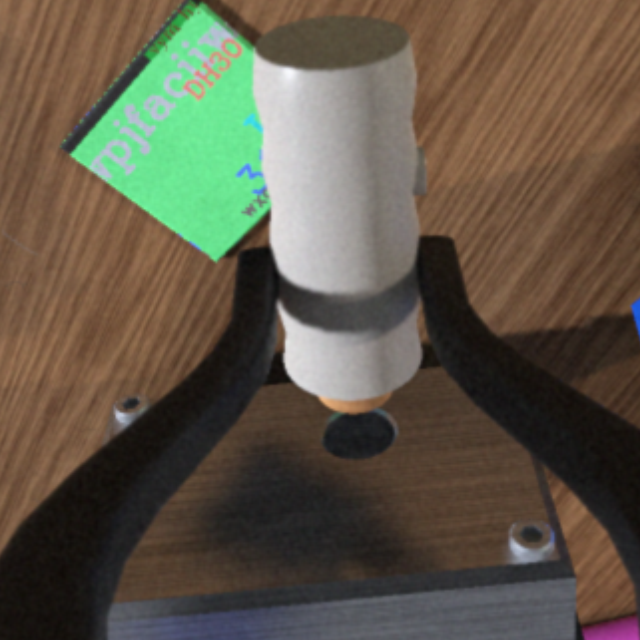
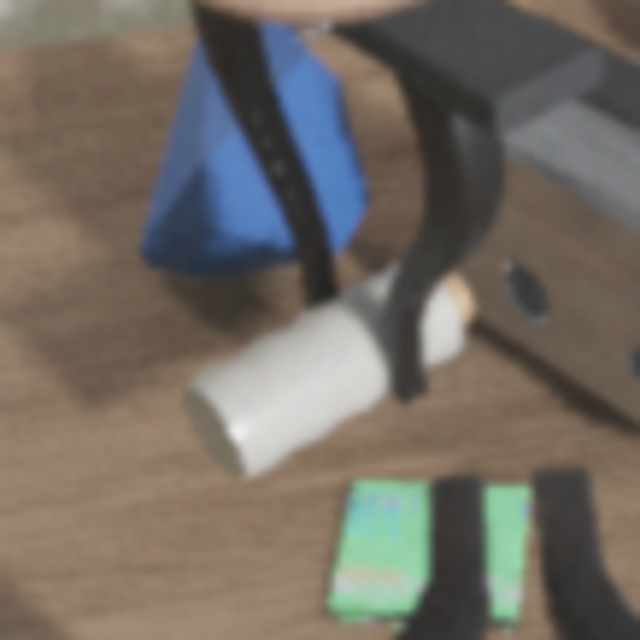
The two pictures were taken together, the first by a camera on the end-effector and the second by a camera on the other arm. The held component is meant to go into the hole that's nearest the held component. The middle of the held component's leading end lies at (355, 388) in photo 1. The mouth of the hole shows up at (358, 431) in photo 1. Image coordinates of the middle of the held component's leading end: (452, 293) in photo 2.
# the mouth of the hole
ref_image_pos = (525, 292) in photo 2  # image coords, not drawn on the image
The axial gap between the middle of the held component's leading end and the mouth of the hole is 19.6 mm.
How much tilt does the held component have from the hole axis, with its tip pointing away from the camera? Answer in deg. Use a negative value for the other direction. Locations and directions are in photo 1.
+1.2
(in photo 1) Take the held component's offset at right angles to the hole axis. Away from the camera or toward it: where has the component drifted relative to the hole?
Toward it
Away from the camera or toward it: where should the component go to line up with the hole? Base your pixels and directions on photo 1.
Away from it
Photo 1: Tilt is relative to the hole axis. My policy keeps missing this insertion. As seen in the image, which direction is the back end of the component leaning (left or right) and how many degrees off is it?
Right, 2.8 degrees
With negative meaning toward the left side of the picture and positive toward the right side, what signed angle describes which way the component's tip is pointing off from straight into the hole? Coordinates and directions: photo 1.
-2.8°
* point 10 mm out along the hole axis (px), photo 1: (352, 388)
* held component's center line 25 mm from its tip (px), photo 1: (346, 255)
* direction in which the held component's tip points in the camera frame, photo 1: [0.06, 0.84, 0.53]
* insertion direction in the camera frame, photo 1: [0.12, 0.85, 0.52]
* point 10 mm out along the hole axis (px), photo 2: (491, 315)
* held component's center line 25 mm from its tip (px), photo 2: (353, 351)
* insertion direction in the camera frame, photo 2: [0.71, -0.54, 0.45]
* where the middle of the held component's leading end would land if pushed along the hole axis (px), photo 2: (521, 247)
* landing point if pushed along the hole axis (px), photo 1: (366, 477)
